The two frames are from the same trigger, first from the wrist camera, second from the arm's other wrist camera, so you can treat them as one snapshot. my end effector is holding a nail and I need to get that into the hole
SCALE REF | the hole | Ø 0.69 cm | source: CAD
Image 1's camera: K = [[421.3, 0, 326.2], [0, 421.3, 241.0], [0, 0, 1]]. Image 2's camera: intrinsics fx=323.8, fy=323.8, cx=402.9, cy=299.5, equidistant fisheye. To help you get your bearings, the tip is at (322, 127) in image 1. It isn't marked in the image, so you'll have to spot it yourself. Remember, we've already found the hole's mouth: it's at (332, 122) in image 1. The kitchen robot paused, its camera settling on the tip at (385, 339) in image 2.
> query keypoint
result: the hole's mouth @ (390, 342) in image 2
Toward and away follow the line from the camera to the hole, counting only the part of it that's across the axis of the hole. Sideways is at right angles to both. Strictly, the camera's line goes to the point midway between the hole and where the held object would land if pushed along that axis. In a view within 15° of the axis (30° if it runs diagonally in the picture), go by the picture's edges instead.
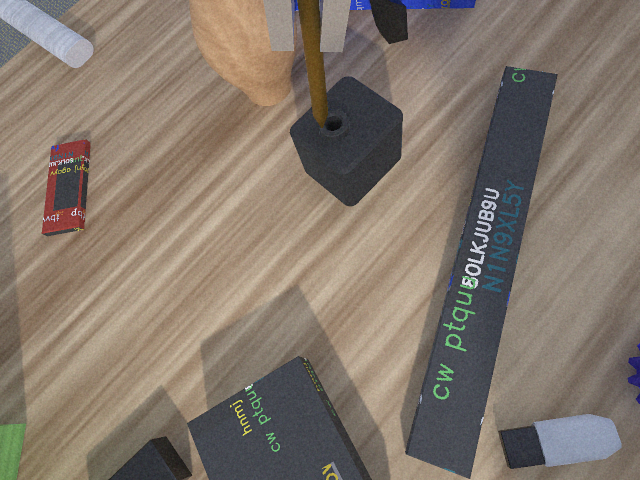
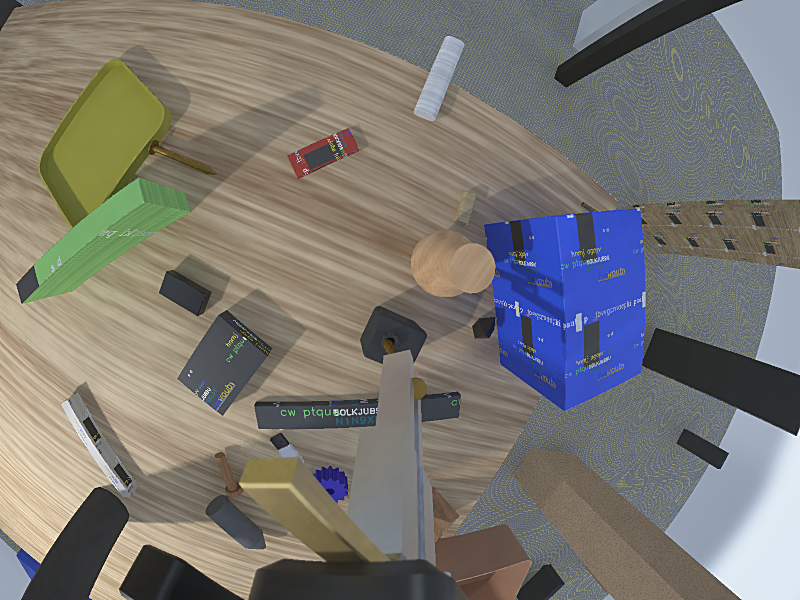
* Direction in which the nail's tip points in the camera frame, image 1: [0.06, 0.35, 0.94]
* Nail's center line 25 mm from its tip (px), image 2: (393, 353)
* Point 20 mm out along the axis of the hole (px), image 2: (395, 351)
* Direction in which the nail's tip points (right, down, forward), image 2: [-0.25, -0.23, 0.94]
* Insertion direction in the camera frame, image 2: [-0.20, -0.16, 0.97]
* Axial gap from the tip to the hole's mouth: 1 mm
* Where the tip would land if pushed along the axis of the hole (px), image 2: (384, 338)
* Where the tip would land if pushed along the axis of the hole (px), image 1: (322, 129)

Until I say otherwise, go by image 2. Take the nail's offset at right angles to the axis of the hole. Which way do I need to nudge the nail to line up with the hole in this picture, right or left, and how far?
Right, 2 mm

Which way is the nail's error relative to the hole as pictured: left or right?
Left

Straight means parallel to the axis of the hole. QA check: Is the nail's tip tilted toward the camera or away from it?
The tip is tilted 5° toward the camera.

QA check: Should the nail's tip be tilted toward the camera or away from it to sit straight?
The tip should be tilted 5° away from the camera.

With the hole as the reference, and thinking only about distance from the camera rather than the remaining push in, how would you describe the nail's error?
Closer to the camera than the target

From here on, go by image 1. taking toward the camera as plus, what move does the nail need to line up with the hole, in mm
-2 mm

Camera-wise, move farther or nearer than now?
Farther
